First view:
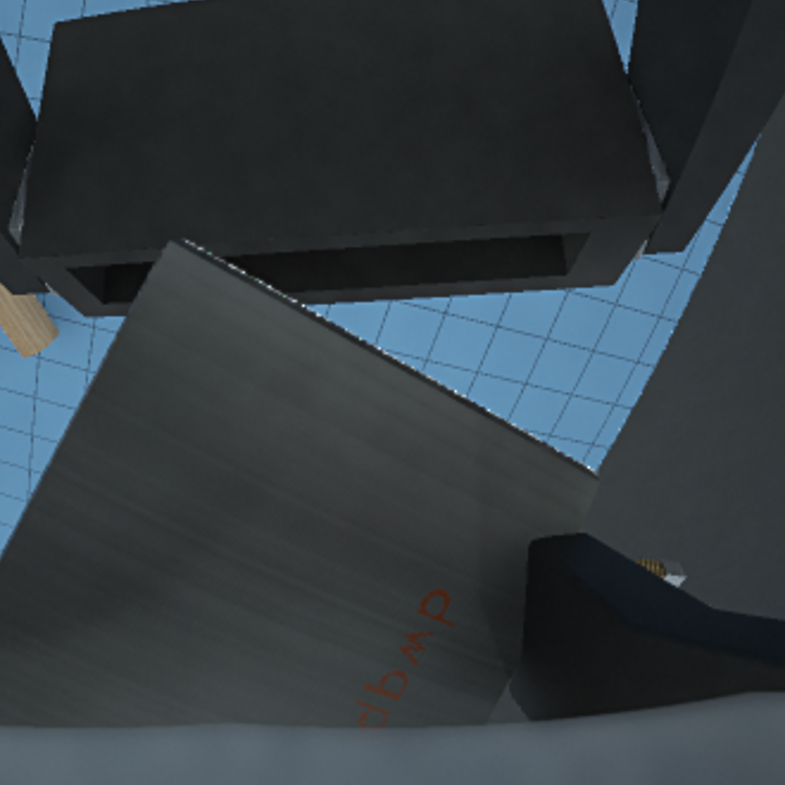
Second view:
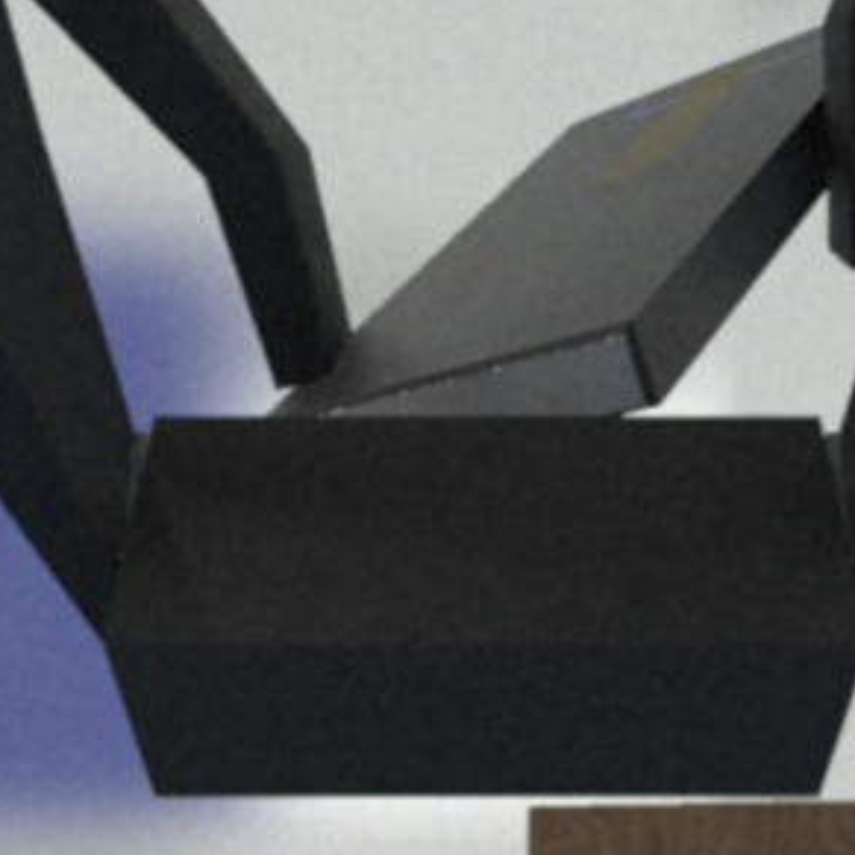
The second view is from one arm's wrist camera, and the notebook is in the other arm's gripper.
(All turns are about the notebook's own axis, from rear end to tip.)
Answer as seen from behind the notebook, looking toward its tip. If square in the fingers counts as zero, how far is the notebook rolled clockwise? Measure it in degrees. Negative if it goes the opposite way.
14

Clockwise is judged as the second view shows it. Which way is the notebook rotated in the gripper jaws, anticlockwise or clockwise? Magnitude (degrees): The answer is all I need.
14° anticlockwise

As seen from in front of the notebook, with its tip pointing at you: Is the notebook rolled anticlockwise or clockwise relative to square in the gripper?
Anticlockwise

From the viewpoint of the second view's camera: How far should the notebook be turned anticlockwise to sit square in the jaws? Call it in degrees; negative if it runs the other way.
-14
